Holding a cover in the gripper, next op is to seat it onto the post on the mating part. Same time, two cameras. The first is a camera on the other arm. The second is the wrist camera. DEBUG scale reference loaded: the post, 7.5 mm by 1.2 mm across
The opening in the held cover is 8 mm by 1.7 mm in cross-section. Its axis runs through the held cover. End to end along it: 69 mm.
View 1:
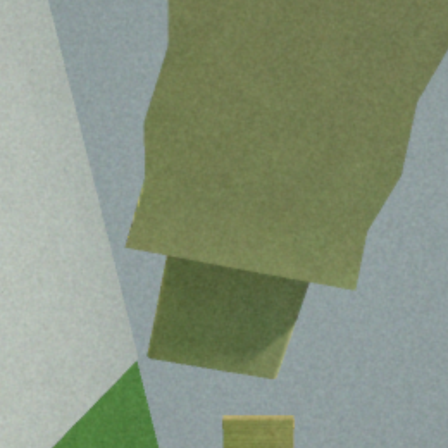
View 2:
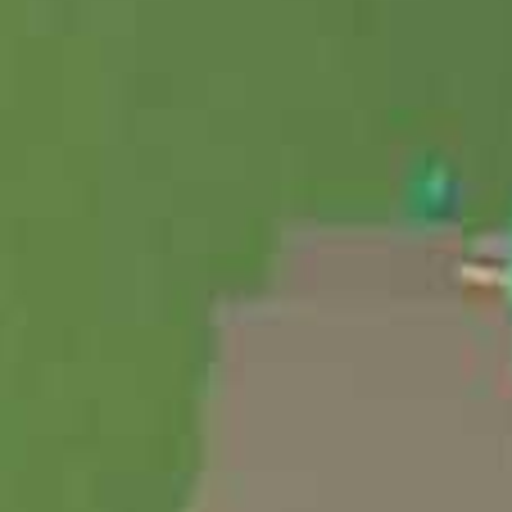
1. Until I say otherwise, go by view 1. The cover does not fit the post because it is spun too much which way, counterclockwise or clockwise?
counterclockwise

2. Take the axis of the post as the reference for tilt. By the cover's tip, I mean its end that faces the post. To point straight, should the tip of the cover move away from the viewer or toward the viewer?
toward

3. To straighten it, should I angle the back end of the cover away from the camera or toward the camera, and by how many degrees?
Away from the camera, 28 degrees

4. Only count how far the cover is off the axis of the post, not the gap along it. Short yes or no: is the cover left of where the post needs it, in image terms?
Yes

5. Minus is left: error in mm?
-4.6 mm

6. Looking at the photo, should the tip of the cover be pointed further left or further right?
It should be pointed further right.

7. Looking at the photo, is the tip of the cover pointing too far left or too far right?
It's pointing too far left.

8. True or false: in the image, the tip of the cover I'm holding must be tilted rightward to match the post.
True
